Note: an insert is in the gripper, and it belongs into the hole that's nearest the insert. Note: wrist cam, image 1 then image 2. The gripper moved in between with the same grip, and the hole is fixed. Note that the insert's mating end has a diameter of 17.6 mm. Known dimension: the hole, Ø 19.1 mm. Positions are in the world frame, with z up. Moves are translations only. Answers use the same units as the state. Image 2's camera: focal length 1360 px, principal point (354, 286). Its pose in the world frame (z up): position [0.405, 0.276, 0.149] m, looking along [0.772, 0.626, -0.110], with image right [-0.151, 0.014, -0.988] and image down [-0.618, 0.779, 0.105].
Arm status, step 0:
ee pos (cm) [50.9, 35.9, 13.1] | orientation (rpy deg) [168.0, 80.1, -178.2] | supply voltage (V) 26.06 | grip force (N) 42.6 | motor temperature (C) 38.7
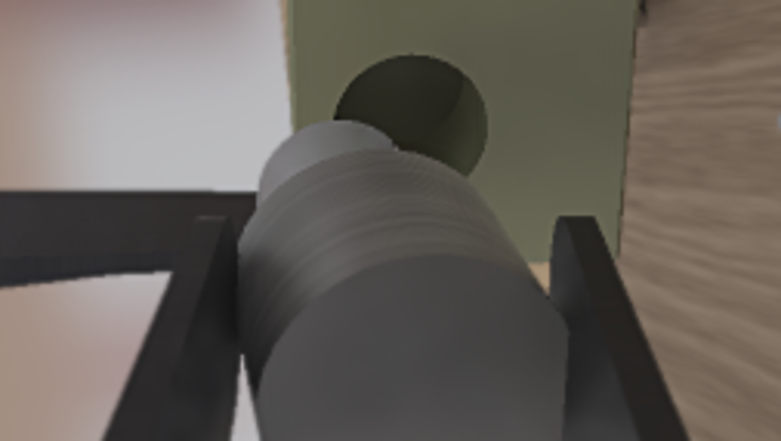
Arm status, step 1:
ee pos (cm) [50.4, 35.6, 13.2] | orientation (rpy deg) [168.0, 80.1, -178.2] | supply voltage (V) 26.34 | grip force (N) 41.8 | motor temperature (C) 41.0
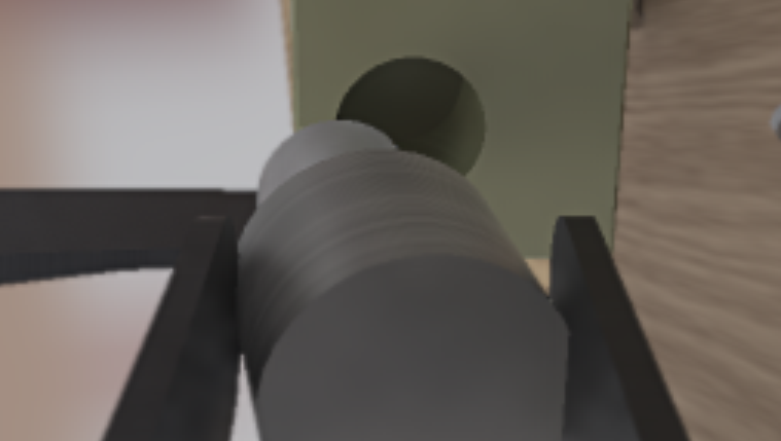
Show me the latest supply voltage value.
26.34 V
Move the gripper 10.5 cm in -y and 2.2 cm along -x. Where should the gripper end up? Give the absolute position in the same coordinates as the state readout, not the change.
[48.2, 25.1, 13.2]
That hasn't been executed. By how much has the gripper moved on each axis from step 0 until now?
[-0.5, -0.3, 0.1]
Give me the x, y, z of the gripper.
[50.4, 35.6, 13.2]
